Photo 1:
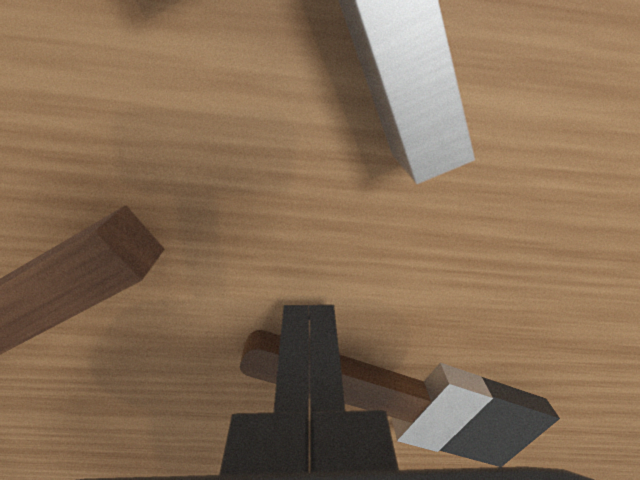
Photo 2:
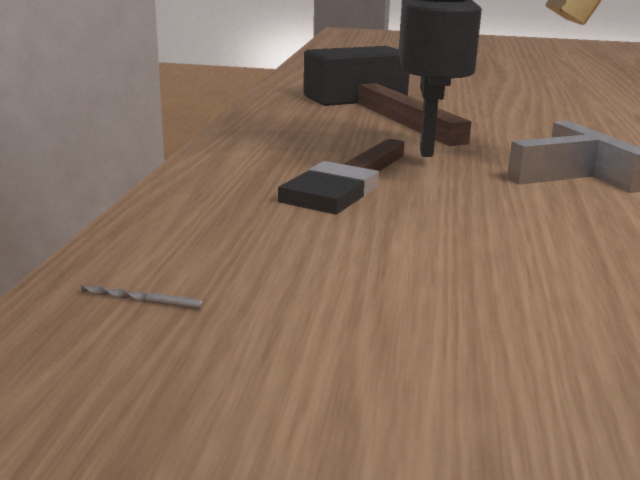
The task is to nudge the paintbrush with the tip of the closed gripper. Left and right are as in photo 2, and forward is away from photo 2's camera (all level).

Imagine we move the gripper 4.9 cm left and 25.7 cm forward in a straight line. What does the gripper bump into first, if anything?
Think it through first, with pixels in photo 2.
Path of the gripper's tip: [426, 154] to [356, 89]
Height above the table: 0.9 cm to 0.9 cm
After 16.6 cm, a finger hits the mallet at [382, 94].
Answer: The mallet
